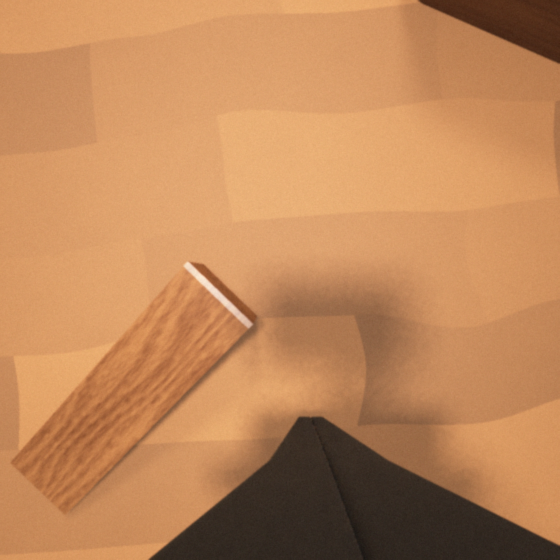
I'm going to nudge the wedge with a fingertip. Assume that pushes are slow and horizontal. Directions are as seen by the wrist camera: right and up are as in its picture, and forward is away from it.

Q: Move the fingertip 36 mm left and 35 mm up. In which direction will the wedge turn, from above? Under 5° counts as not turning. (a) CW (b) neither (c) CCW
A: c

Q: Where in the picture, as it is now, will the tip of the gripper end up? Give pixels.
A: [204, 334]
